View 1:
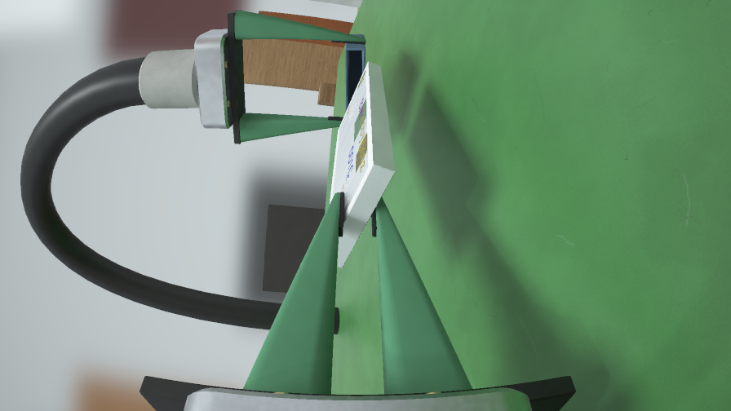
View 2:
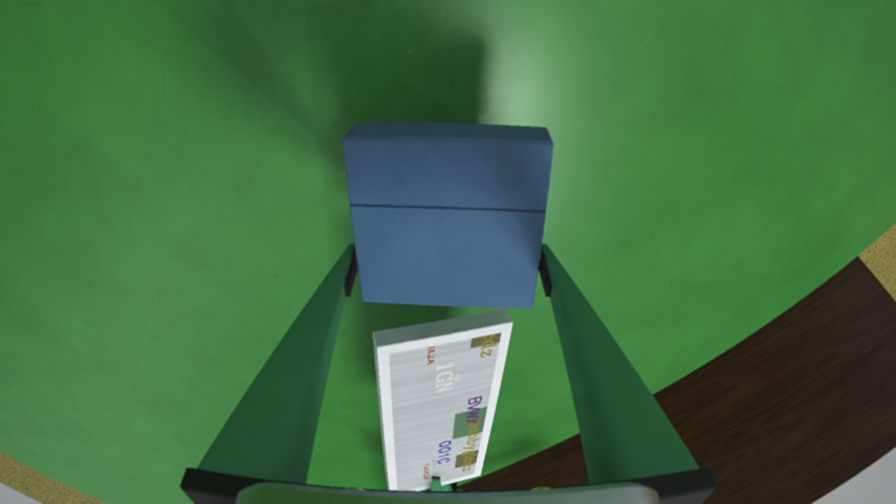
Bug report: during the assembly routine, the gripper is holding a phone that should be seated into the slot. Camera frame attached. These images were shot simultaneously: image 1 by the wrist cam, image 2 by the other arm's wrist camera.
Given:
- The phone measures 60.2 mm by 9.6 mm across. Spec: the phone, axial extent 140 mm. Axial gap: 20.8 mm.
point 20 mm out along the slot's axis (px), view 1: (354, 96)
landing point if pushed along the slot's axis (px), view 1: (358, 90)
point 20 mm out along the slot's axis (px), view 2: (448, 330)
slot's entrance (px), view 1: (355, 88)
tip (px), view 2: (444, 327)
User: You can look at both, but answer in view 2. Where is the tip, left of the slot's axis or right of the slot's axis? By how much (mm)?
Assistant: left, 1.5 mm
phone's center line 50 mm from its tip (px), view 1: (357, 128)
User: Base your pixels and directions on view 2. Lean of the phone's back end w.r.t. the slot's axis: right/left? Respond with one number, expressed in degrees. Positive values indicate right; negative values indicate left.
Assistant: -3
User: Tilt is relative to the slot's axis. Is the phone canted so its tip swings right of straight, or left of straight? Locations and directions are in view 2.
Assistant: Right
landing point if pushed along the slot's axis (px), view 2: (444, 289)
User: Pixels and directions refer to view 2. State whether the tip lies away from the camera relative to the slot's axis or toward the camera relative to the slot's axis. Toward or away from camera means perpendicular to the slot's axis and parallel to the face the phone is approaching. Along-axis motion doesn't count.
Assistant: away
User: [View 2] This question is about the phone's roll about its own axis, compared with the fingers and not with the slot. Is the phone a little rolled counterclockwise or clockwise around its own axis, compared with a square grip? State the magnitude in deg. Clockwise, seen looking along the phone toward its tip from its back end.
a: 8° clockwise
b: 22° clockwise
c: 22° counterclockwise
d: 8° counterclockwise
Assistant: b
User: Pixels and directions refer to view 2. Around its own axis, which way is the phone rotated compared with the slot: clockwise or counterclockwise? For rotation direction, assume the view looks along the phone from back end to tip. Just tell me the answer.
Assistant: clockwise
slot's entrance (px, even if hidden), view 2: (448, 293)
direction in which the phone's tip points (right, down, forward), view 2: [0.05, -0.83, -0.56]
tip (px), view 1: (358, 99)
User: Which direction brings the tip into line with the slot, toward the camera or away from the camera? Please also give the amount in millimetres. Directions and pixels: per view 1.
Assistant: toward, 1.7 mm
